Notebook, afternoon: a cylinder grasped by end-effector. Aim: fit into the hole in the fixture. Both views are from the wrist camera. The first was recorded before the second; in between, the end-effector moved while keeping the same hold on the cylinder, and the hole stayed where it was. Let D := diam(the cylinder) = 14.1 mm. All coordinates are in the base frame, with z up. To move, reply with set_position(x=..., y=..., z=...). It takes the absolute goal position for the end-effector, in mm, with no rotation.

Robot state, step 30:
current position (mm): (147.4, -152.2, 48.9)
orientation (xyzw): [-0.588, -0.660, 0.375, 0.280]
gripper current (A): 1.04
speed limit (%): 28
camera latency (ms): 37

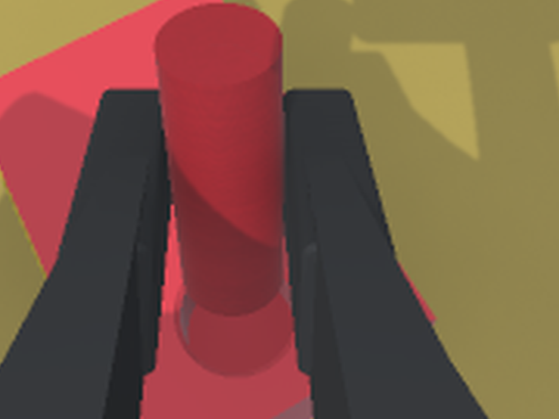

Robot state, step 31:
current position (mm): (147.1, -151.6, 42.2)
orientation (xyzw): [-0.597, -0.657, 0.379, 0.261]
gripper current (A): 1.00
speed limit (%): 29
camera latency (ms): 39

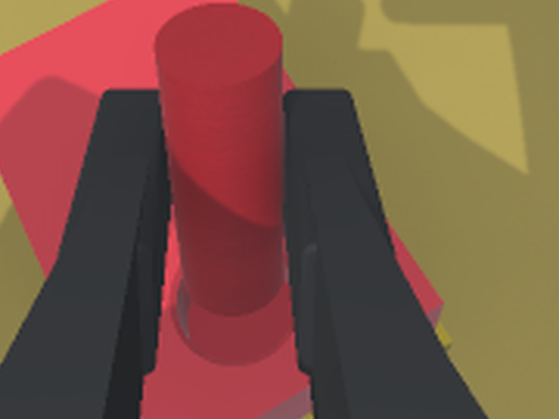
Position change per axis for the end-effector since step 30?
(-0.3, 0.6, -6.7)
